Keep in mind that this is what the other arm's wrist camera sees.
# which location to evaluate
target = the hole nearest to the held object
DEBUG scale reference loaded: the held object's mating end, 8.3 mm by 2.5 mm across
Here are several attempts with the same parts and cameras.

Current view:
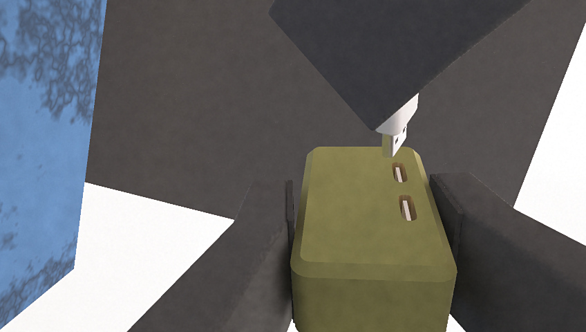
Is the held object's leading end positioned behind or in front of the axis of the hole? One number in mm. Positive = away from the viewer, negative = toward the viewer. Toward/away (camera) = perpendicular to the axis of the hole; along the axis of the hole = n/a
-1.4

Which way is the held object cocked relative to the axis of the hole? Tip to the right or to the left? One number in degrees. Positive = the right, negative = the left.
1

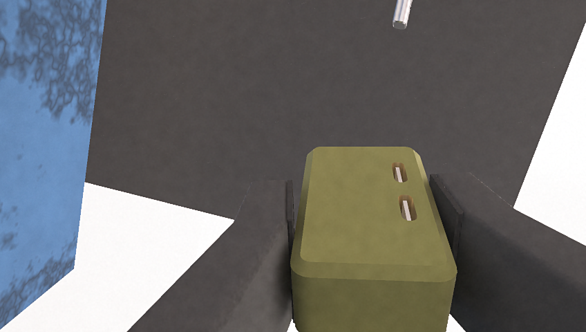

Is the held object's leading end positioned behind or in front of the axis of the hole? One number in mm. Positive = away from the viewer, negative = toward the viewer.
2.3

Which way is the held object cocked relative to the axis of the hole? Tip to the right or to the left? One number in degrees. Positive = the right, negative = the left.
-9
